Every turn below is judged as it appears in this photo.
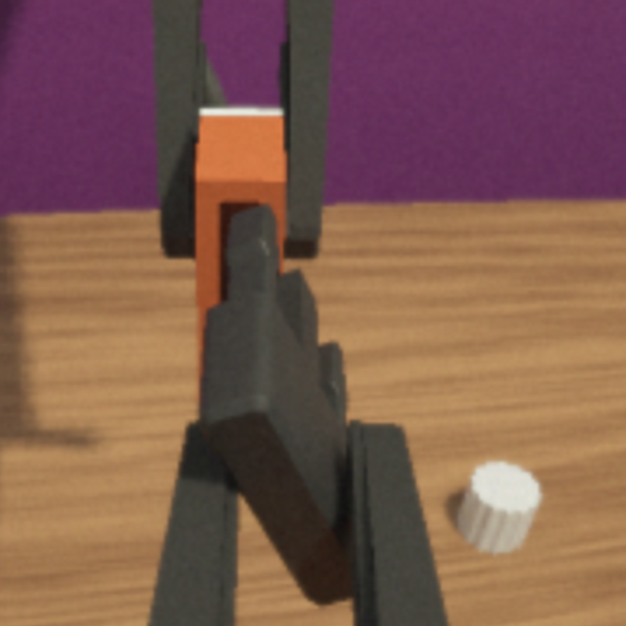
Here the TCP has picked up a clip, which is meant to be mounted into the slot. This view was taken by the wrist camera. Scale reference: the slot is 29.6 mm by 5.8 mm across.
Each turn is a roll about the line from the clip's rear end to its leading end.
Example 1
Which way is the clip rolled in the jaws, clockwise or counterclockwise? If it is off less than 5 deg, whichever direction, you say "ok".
counterclockwise

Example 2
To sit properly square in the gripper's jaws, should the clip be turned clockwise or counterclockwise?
clockwise
